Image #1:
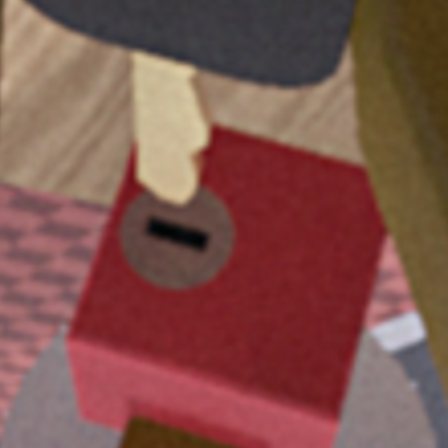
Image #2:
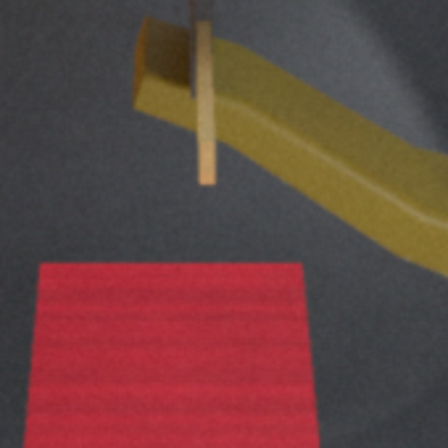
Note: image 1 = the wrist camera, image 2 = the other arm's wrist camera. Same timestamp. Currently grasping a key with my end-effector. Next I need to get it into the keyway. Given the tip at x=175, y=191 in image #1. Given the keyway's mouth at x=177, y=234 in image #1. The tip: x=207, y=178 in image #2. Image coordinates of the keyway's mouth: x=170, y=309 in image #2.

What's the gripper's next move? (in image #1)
Shift the key 0.51 cm farther from the camera. Then push it straight in.
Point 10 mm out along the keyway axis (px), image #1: x=177, y=200
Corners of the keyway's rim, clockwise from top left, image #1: x=149, y=215, x=210, y=233, x=204, y=253, x=143, y=235
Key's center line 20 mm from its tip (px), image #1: x=175, y=100
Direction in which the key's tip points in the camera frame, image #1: [0.02, 0.51, 0.86]
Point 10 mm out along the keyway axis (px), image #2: x=170, y=249
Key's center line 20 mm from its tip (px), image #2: x=204, y=83
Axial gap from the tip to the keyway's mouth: 2.47 cm
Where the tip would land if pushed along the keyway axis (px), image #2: x=211, y=317
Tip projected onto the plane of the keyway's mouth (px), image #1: x=175, y=278
